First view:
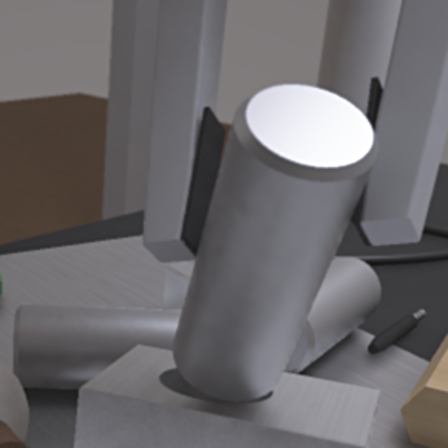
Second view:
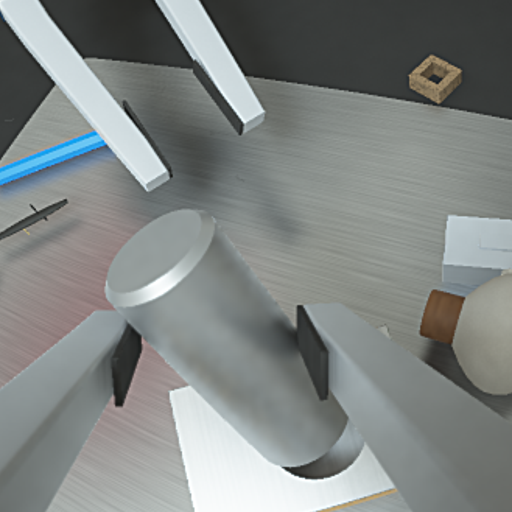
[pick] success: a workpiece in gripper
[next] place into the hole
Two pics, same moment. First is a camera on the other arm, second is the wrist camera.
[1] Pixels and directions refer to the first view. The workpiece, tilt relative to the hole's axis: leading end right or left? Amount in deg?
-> 7° left
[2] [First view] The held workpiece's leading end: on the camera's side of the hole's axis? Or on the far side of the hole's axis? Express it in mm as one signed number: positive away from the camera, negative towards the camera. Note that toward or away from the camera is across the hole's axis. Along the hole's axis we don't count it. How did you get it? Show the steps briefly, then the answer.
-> Leading end at [226, 361], hole at [215, 384]
Gap along the axis ≈ 6.9 mm
Pushed straight in, it lands at [222, 386]
Its miss has a component of 1.7 px towards the camera
Scale that way ≈ 1.15 px/mm
Offset = 1.7 / 1.15 = 1.5 mm
Answer: -1.5
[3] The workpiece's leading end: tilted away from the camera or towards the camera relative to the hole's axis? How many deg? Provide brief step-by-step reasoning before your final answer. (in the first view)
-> If it were straight, the workpiece would be seen about 74° from end-on
It's seen about 42° from end-on
Its back end leans 74 - 42 = 32° towards the camera, so its leading end points away from the camera
Answer: 32° away
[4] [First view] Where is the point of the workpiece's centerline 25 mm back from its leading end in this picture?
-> [250, 292]
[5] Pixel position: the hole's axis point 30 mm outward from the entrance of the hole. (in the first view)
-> [232, 269]
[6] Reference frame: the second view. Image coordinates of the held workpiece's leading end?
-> [304, 425]
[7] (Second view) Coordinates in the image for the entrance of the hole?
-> [315, 429]
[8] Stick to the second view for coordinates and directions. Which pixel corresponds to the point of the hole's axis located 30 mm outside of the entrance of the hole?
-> [302, 417]
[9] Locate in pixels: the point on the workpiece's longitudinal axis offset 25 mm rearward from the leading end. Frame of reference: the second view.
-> [260, 375]
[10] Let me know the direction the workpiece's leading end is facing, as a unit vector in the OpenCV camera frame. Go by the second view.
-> [0.53, 0.73, 0.43]
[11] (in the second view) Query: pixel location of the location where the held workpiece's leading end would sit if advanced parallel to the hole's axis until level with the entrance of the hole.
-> [307, 427]
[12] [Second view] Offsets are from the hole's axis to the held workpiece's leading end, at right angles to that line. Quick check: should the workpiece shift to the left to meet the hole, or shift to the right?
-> It should shift to the right.
